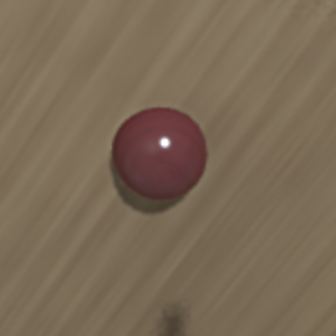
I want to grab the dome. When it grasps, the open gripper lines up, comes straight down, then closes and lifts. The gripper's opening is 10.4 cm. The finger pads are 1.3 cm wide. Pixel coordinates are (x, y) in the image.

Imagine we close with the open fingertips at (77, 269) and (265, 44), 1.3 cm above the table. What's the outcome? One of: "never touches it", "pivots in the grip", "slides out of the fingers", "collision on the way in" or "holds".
slides out of the fingers
